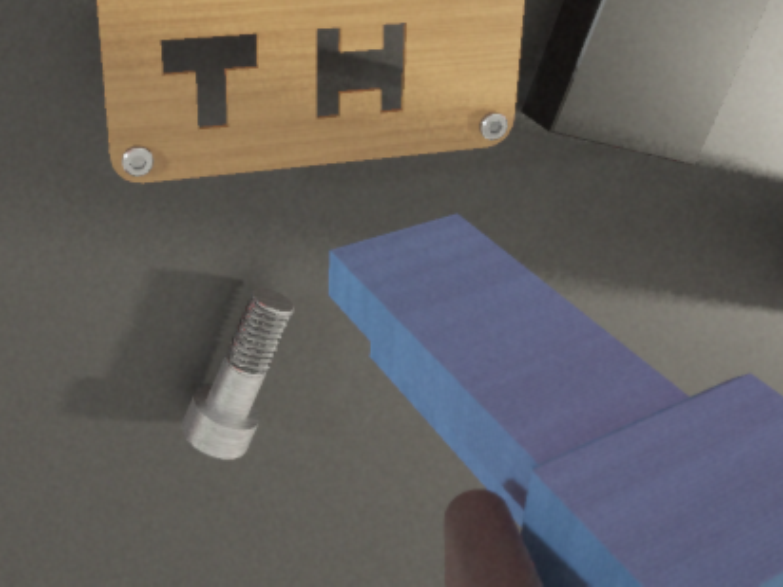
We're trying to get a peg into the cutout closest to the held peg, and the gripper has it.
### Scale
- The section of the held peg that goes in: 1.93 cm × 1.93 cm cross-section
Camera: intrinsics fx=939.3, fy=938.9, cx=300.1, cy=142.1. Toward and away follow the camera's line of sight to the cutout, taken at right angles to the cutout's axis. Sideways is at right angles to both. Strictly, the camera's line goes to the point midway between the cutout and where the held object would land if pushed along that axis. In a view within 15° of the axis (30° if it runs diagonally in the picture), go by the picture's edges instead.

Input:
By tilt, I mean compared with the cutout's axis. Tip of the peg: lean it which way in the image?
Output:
Right
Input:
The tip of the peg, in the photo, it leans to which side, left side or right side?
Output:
left
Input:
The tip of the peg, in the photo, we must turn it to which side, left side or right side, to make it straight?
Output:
right
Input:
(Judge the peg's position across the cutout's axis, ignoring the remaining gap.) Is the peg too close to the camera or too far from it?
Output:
Too far
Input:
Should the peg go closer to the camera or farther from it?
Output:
Closer
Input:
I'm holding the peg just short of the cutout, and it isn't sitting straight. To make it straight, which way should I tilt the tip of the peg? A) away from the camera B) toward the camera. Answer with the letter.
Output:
A
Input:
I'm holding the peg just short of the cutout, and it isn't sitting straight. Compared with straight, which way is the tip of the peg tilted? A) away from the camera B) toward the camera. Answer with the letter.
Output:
B
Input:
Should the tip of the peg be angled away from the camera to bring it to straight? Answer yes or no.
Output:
yes
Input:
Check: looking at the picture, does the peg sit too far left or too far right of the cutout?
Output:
Too far right
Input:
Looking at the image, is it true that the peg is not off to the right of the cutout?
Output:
No
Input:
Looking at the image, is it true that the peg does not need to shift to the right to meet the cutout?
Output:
Yes
